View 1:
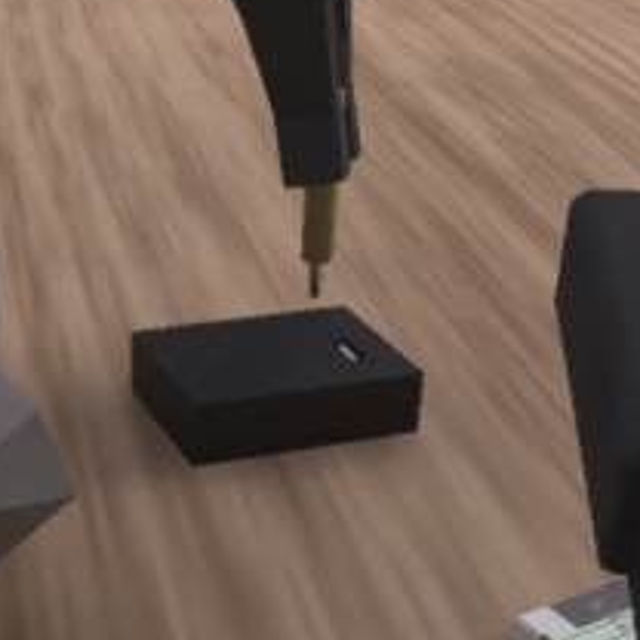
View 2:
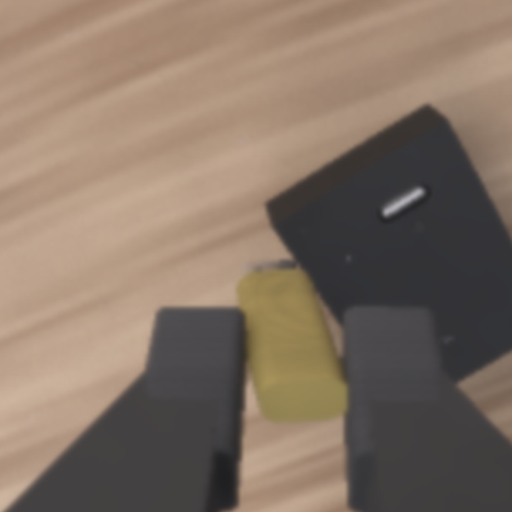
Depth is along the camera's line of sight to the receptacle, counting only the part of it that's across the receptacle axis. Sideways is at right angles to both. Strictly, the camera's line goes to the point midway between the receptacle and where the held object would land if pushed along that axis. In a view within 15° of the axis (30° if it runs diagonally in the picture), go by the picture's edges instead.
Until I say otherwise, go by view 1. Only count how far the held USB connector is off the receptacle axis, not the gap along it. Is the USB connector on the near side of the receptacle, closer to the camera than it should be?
No

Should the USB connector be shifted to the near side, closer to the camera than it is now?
Yes

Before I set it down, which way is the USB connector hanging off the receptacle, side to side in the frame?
Left

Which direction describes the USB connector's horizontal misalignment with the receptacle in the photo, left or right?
Left

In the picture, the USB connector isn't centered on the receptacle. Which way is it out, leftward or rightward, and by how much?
Leftward, 6.9 mm

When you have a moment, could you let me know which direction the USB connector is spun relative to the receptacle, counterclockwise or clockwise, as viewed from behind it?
Clockwise
